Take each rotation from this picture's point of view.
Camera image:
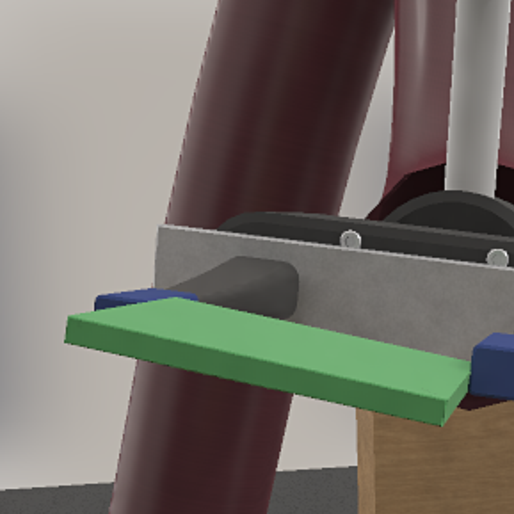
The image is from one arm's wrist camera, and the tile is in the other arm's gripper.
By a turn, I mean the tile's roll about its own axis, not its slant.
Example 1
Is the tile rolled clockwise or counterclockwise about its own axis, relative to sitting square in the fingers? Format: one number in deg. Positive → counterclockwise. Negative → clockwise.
-5.0
